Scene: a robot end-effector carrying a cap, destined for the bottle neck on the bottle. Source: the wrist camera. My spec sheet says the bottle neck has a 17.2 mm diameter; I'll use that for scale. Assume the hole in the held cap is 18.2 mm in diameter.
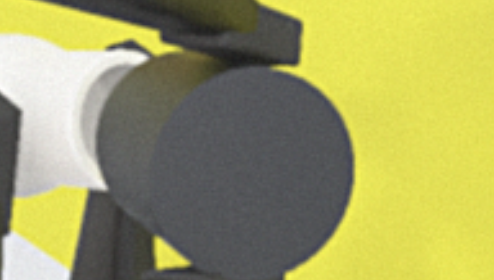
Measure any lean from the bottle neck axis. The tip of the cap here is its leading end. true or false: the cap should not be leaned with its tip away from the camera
true

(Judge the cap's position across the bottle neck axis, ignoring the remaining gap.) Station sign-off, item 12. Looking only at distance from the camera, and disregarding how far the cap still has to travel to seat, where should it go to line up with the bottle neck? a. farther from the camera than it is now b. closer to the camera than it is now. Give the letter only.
a

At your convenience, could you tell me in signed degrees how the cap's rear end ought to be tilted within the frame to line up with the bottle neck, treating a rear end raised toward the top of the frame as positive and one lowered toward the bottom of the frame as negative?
+7°

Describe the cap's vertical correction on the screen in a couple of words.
Move it up
